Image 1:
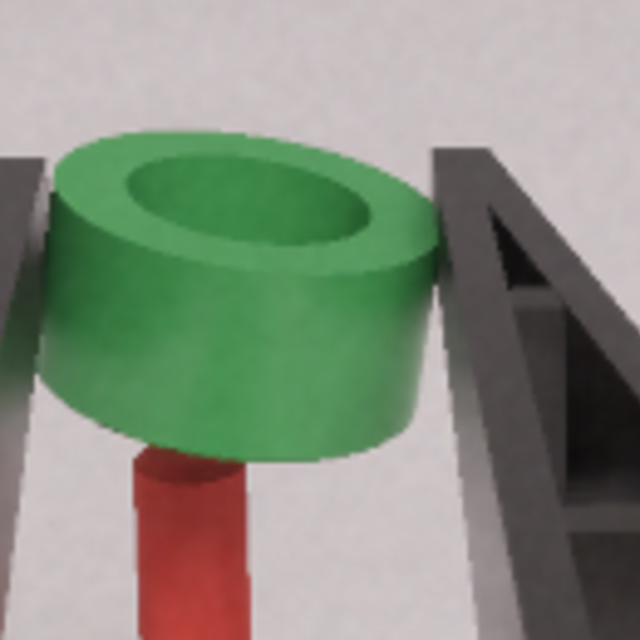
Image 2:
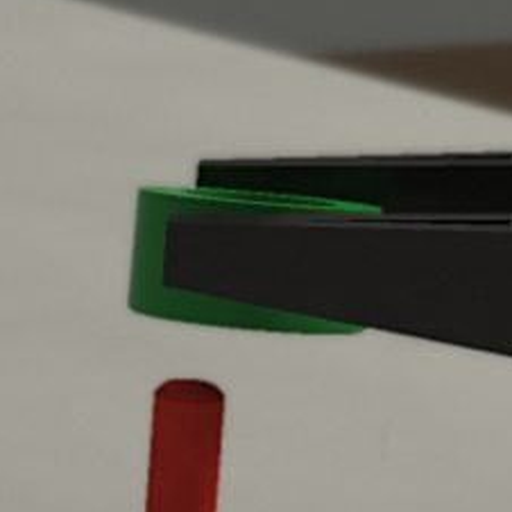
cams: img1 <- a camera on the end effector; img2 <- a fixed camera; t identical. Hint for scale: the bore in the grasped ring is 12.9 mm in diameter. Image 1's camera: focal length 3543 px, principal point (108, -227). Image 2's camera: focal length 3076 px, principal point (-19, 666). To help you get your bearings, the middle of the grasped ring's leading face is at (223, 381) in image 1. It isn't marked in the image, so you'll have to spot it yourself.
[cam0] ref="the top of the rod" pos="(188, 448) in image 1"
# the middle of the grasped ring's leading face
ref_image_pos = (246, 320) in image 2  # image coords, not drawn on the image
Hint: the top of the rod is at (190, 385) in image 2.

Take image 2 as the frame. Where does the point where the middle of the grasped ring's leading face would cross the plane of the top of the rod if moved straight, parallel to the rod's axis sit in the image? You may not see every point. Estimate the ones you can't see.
(241, 383)
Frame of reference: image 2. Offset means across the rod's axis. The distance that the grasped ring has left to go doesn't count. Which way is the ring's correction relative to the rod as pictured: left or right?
Left
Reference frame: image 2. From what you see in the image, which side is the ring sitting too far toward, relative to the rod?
The right
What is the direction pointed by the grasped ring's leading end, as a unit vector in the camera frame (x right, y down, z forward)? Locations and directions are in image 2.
[-0.08, 0.98, 0.20]
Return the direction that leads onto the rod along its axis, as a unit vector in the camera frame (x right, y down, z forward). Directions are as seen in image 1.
[0.04, 0.98, 0.22]
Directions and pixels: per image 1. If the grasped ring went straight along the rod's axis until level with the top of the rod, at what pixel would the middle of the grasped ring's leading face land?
(226, 479)
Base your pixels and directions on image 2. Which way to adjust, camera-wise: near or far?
Near.
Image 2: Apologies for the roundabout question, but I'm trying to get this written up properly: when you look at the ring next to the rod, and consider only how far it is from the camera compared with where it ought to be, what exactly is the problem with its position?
It's too far from the camera
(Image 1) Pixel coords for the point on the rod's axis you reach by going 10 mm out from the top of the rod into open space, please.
(182, 273)
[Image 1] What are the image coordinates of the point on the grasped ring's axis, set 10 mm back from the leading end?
(247, 202)
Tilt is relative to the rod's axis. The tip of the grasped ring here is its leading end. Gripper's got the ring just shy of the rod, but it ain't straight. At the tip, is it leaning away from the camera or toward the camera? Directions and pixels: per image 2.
Toward
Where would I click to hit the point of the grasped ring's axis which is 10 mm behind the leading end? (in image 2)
(258, 200)
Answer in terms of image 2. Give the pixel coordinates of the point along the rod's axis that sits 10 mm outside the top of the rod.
(199, 269)
